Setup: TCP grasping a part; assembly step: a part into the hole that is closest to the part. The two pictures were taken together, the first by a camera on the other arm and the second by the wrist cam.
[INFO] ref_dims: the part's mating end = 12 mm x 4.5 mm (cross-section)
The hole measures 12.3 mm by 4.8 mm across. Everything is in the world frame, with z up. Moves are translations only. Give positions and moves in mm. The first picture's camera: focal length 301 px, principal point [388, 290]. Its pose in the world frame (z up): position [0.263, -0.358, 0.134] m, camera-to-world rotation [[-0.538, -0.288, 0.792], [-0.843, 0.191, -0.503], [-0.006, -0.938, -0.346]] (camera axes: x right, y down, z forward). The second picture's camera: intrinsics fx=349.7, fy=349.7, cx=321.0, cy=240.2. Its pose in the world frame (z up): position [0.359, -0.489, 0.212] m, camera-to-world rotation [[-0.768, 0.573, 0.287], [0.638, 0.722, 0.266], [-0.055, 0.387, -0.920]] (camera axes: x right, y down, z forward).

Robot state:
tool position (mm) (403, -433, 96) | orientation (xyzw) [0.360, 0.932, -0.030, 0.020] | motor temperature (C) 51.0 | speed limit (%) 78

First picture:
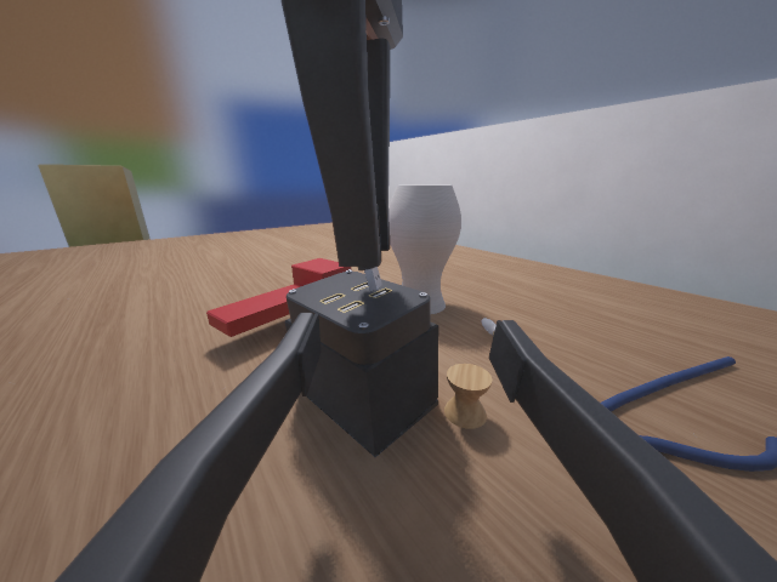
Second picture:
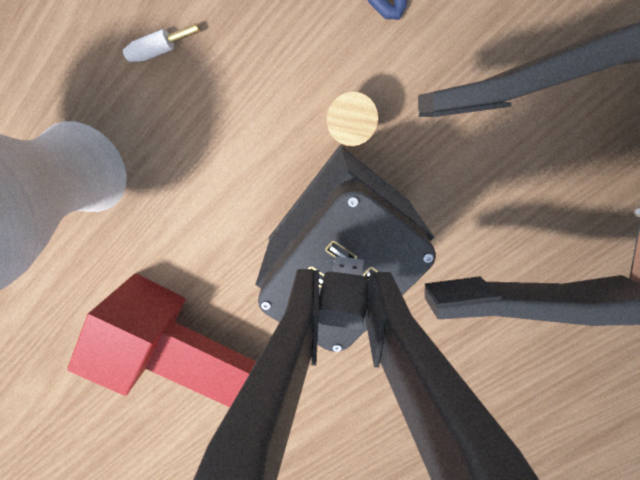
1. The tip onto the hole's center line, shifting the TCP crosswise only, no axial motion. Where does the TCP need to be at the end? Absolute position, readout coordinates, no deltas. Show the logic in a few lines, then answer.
Now at (403, -433, 96)
Move by (2, -3, 0)
x: 403 + 2 = 405
y: -433 - 3 = -436
z: 96 + 0 = 96
Final answer: (405, -436, 96)
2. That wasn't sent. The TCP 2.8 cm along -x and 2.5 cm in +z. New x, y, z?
(375, -433, 121)
